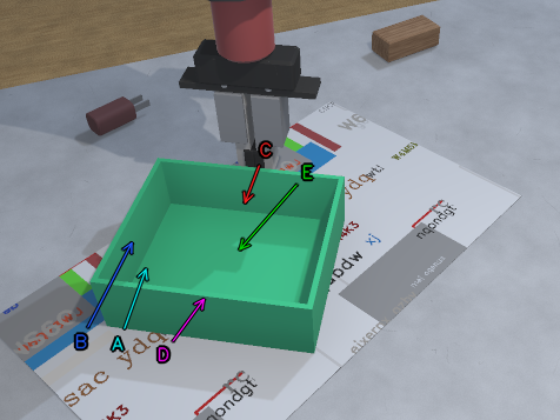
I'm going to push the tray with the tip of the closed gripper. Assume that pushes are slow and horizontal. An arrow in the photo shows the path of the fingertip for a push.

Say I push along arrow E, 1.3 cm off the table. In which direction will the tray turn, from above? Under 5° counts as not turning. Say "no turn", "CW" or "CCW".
no turn
